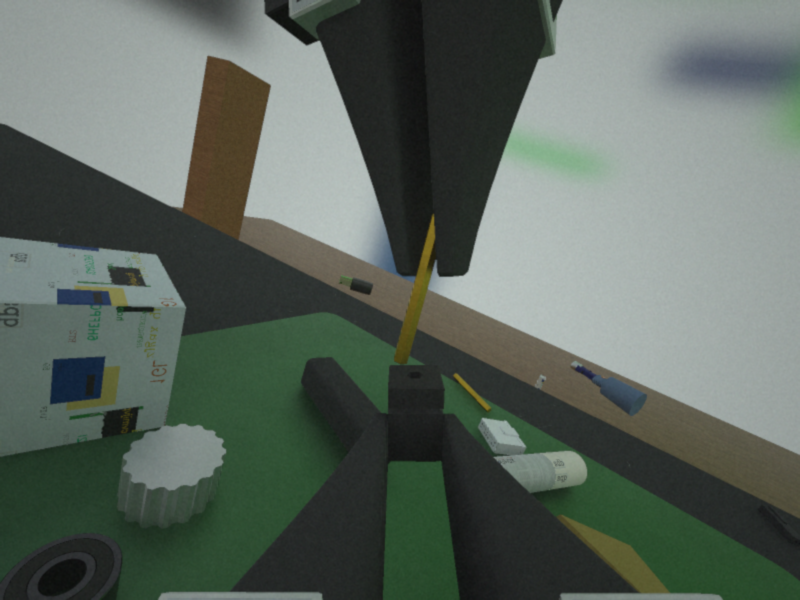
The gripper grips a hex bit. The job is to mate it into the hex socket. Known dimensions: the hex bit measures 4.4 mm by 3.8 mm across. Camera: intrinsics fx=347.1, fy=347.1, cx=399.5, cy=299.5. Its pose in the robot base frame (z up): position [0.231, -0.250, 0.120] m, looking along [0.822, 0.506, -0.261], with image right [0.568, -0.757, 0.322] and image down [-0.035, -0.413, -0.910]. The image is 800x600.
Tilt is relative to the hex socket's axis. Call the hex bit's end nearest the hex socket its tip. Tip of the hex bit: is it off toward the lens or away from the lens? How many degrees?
Toward the lens, 1.6°

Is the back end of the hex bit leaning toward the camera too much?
No

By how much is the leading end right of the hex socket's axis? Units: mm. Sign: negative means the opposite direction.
-4.3

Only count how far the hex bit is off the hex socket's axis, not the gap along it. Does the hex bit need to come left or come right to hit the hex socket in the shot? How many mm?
Right, 4.3 mm

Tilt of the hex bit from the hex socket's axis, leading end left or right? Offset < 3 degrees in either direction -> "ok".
Left

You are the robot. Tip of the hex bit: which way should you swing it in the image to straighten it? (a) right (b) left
a

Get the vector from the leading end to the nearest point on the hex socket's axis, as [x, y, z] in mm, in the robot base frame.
[1.7, -3.8, 1.4]

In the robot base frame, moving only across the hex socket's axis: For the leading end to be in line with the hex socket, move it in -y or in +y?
-y

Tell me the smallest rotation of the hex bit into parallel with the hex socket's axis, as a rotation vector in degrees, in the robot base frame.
[-11, -9, 1]

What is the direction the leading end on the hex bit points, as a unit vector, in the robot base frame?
[0.00, -0.10, -1.00]
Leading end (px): [400, 361]
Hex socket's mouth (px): [415, 375]
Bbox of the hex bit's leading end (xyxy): [393, 358, 406, 364]
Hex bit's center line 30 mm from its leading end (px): [428, 258]
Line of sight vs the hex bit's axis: 68.0 degrees
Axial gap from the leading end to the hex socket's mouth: 3.7 mm
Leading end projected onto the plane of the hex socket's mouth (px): [399, 373]
